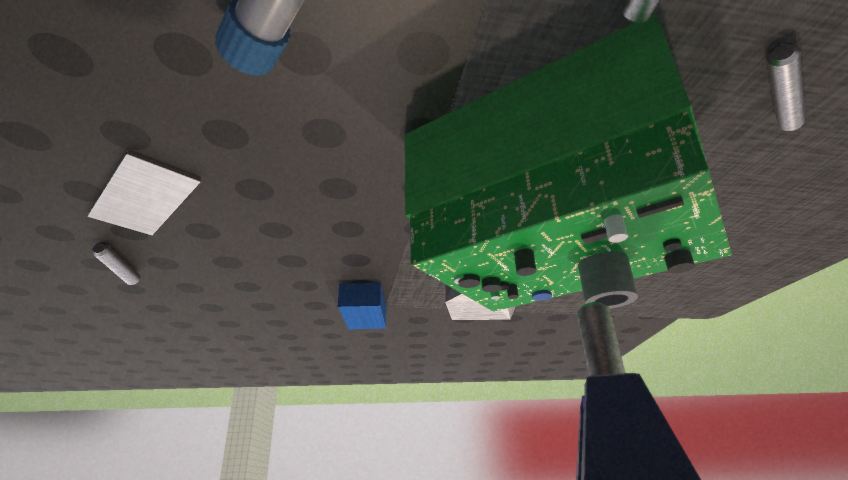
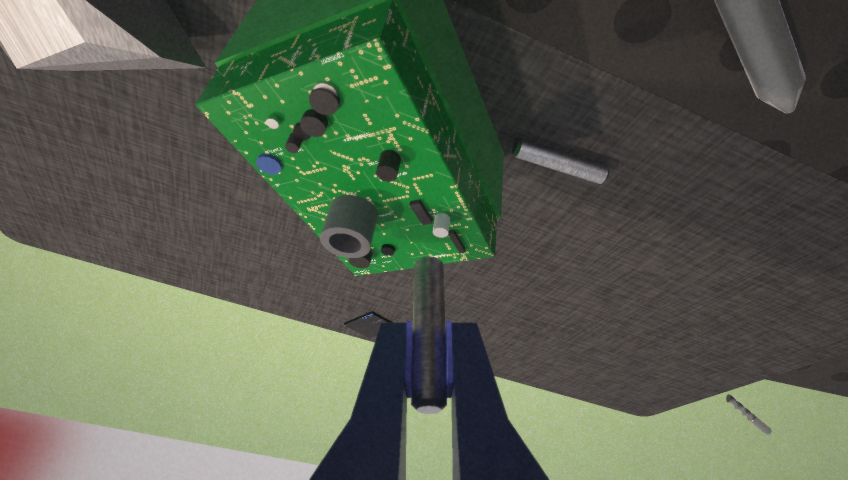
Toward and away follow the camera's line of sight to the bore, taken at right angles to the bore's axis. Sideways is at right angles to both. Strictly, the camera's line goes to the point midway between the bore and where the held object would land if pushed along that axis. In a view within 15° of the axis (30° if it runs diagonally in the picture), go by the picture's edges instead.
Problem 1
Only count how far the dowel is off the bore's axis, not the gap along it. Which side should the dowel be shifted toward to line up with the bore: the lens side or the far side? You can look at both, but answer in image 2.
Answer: the far side
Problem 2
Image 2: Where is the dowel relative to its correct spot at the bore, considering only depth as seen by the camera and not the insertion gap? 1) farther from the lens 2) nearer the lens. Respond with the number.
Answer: 2
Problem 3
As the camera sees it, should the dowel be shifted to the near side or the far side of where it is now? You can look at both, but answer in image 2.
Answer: the far side
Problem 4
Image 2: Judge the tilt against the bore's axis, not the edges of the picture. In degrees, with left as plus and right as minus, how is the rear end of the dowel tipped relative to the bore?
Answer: -6.9°
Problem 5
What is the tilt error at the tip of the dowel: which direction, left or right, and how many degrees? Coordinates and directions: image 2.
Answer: Left, 6.9°
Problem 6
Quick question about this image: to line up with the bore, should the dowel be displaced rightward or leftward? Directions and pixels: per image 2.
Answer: It should be displaced leftward.
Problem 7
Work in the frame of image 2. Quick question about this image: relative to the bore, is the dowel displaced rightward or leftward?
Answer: It's displaced rightward.
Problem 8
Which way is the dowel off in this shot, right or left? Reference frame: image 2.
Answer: It's off to the right.
